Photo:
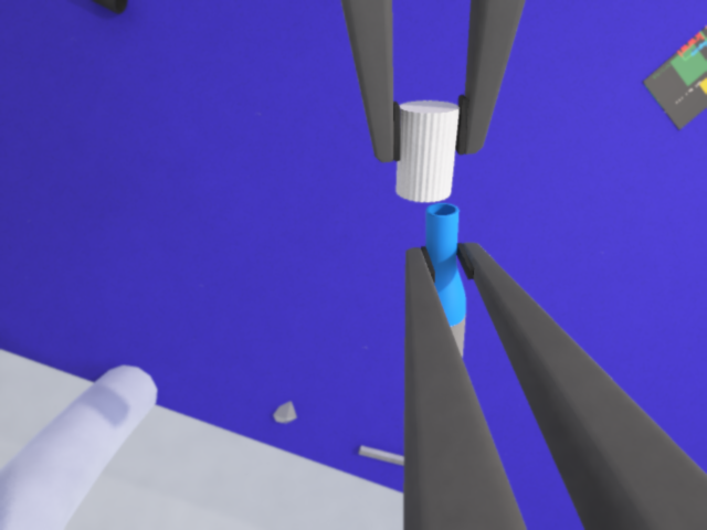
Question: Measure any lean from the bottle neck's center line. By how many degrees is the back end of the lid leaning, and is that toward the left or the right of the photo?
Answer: 3°, toward the right.
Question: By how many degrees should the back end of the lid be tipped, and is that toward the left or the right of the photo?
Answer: 3°, toward the left.
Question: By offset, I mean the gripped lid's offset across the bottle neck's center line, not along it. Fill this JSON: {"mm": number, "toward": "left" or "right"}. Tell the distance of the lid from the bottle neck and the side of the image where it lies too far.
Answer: {"mm": 6.0, "toward": "left"}
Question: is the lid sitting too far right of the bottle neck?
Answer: no
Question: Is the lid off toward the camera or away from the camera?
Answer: toward the camera
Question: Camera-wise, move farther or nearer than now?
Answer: Farther
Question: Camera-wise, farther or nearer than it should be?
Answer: Nearer
